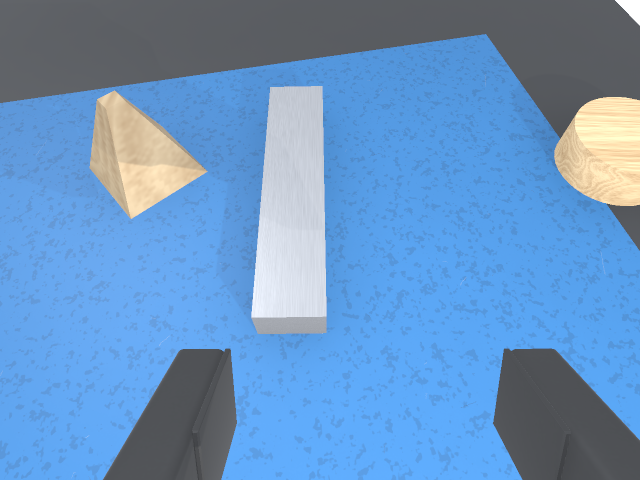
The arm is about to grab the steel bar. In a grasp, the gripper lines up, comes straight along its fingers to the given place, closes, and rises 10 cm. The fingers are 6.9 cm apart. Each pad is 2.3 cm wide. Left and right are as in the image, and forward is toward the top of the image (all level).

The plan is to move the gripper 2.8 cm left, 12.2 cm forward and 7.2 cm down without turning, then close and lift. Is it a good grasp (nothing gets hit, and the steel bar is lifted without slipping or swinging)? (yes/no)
yes

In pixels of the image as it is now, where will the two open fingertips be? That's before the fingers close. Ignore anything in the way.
[232, 192] and [355, 191]

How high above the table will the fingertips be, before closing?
1.4 cm
